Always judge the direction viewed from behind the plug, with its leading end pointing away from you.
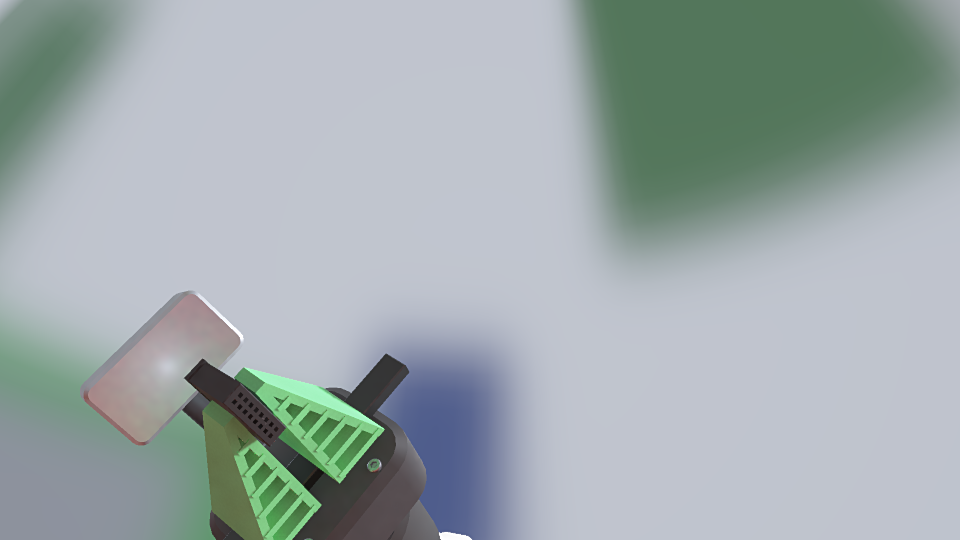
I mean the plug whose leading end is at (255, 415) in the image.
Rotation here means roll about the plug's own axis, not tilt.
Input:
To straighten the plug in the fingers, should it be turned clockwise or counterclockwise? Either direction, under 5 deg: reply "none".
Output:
none
